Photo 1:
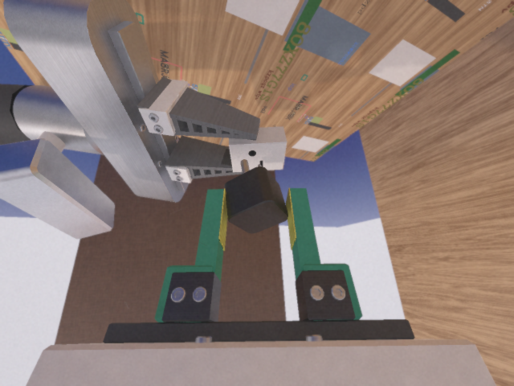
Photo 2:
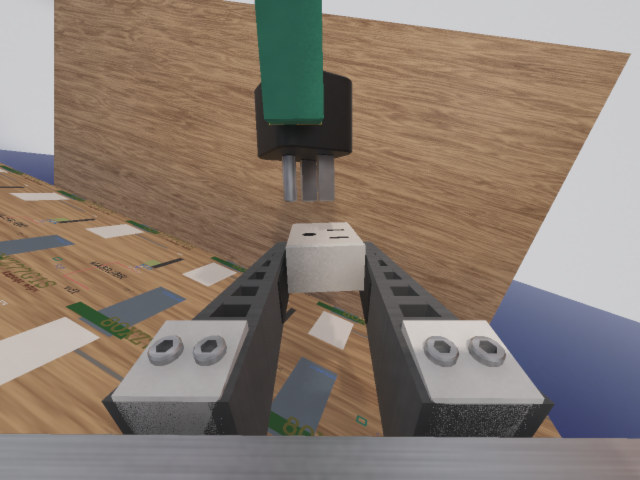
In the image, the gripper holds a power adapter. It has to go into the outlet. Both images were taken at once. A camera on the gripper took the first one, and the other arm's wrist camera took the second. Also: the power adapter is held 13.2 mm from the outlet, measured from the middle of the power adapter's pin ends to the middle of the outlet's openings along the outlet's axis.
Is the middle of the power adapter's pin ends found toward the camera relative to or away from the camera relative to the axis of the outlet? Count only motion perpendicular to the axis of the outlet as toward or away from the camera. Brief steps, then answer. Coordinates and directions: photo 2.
Photo 2: tip at (305, 201), outlet at (324, 233)
Photo 1: tip at (248, 166), outlet at (252, 159)
Let g be the gap along the axis, d the offset away from photo 2's camera, and s the offset to the right in photo 2
s ≈ -6.9 mm
In photo 2 it looks 12.1 mm out along the axis: 0.97 g + 0.23 d + 0.01 s = 12.1
In photo 1 it looks -2.9 mm across the axis (right is positive): 1.0 d - 0.06 s = -2.9
Solving: g = 13.3 mm, d = -3.3 mm
Final answer: Toward
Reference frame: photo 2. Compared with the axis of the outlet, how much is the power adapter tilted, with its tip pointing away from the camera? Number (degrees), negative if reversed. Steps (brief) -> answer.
If it were straight, the power adapter would be seen about 84° from end-on
It's seen about 90° from end-on
Its tail end leans 90 - 84 = 6° away from the camera, so its tip points toward the camera
Final answer: -6
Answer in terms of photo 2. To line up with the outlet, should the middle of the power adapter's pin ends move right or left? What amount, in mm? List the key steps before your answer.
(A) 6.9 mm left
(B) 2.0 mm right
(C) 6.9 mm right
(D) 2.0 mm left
Tip at (305, 201), outlet at (324, 233)
Gap along the axis ≈ 13.2 mm
Pushed straight in, it lands at (306, 236)
Its miss has a component of 17.8 px left
Scale that way ≈ 2.59 px/mm
Offset = 17.8 / 2.59 = 6.9 mm
Final answer: C
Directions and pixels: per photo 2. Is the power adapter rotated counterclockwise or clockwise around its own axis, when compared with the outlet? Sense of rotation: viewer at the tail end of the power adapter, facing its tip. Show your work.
Across its tip, its midline runs from (284, 201) to (324, 201)
Matched to the outlet, that would run from (282, 201) to (327, 200)
So it's rolled about 28° counterclockwise
Final answer: Counterclockwise
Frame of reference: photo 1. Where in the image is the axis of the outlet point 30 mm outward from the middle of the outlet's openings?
(255, 193)
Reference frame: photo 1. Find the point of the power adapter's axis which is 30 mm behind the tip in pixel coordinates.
(257, 205)
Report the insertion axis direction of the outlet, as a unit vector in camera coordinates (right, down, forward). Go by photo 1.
[-0.07, -0.81, 0.58]
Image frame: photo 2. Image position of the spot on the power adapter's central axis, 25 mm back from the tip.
(303, 129)
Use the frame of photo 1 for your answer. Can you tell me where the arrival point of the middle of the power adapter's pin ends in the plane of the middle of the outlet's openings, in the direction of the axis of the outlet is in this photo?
(247, 152)
